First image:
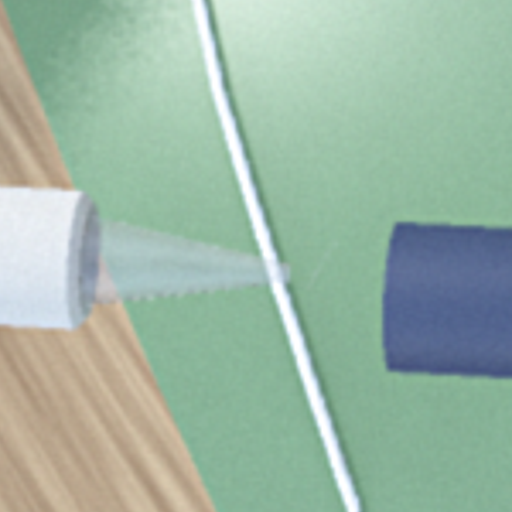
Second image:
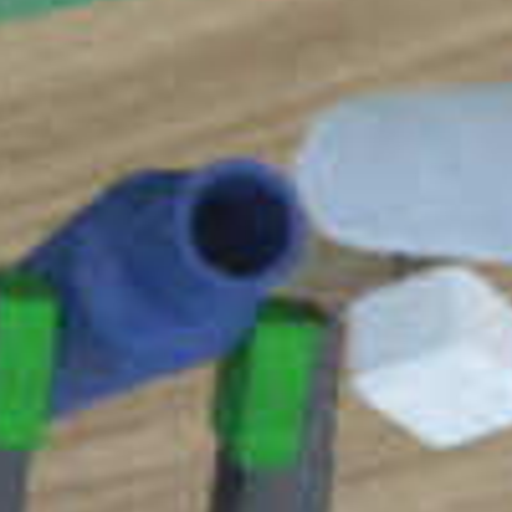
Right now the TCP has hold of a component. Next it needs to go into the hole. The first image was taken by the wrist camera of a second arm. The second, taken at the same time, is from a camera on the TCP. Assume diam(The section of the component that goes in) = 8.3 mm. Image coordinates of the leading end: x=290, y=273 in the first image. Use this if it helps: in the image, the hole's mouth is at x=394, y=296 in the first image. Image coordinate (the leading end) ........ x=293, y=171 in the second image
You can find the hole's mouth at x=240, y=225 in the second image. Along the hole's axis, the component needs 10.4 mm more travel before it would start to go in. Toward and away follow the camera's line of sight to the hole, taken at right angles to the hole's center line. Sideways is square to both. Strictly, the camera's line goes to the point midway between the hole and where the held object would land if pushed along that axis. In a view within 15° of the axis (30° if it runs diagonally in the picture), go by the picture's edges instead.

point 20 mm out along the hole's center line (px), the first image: x=180, y=286
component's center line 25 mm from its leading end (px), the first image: x=28, y=257
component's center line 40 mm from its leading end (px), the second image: x=462, y=172
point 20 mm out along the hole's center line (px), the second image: x=307, y=186
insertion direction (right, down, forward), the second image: [-0.36, 0.18, 0.92]
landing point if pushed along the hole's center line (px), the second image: x=259, y=192
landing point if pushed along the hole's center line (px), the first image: x=400, y=278
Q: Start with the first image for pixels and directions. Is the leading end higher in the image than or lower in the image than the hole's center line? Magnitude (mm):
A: higher, 1.7 mm
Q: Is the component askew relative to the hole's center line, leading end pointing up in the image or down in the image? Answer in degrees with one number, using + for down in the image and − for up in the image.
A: 0.9
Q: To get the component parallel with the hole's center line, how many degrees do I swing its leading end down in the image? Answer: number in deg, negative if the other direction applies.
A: -0.9
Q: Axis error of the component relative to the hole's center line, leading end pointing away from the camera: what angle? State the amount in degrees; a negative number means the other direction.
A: 11.3
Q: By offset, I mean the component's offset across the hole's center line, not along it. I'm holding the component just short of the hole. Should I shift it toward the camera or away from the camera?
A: I should shift it toward the camera.
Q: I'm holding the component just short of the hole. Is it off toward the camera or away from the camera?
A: It's off away from the camera.
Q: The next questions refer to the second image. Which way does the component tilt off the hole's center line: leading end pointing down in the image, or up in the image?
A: up
